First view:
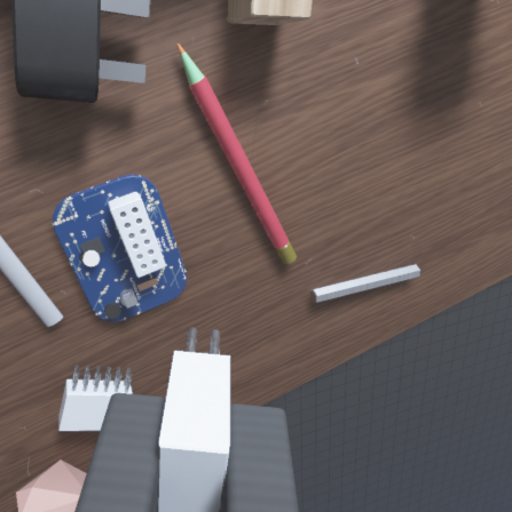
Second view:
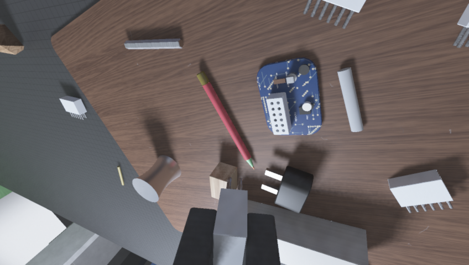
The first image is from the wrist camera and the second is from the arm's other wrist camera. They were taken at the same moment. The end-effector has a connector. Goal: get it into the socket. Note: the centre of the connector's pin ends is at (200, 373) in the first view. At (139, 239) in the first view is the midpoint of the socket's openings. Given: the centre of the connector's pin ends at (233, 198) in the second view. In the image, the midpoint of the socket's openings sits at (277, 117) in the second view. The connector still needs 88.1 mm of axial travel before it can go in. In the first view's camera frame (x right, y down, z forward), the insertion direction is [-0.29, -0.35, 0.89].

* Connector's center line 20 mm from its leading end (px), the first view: (193, 448)
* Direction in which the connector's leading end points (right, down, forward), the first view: [0.06, -0.47, 0.88]
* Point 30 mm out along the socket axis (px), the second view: (267, 137)
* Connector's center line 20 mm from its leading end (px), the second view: (230, 235)
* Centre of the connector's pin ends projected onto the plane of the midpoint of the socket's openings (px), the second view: (277, 116)
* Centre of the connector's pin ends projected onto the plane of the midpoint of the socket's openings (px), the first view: (140, 241)

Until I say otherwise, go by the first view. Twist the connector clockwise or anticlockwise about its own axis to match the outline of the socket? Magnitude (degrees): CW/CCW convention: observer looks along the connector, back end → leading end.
19 deg anticlockwise

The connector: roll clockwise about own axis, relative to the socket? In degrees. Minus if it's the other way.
19

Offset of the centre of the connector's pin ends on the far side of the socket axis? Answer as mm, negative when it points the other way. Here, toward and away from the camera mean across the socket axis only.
0.9

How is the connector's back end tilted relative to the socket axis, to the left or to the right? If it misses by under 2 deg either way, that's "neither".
Left

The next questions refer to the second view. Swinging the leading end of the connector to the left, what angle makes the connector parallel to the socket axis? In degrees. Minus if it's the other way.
-17

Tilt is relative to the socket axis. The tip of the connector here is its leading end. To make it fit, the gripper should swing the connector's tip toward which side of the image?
Right
